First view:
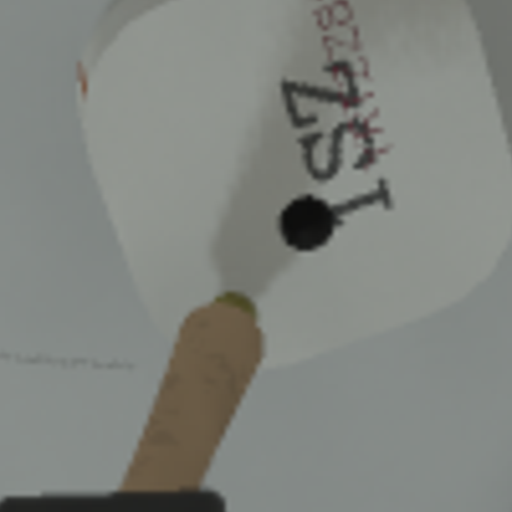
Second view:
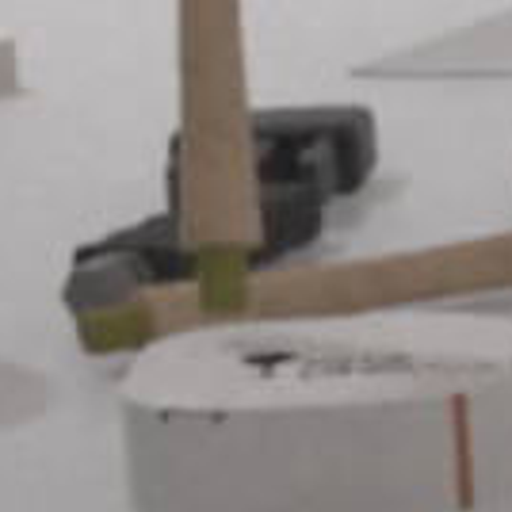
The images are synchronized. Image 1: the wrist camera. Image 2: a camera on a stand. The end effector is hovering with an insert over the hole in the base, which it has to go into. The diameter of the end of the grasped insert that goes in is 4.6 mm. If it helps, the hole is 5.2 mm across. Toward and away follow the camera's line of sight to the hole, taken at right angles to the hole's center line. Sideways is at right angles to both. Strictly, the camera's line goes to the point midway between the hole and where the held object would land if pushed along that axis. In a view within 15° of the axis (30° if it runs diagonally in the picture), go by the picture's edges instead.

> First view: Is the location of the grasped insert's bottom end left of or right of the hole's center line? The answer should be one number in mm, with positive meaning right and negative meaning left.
-9.2
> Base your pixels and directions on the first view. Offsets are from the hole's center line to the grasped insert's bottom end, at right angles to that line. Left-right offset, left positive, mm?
9.2 mm
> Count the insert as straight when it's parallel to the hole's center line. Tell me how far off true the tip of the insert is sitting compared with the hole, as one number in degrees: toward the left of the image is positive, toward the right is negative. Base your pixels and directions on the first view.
-19°
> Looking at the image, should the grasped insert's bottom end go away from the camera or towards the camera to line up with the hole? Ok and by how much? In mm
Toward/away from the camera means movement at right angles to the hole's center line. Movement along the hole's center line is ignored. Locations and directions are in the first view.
3.9 mm towards
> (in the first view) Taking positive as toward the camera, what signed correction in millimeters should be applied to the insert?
+3.9 mm
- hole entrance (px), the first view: (307, 223)
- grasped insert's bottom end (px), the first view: (234, 311)
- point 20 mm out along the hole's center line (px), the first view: (345, 295)
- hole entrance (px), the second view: (269, 358)
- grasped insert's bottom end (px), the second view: (224, 314)
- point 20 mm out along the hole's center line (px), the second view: (252, 137)
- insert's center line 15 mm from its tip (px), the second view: (216, 151)
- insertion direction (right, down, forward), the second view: [0.06, 0.96, 0.26]
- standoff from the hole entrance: 2.5 mm
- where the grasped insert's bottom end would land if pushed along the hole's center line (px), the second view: (226, 340)
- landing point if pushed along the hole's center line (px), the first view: (231, 302)
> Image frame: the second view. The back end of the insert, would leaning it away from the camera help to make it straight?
No
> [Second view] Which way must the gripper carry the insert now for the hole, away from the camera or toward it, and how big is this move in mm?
Toward the camera, 9.3 mm.
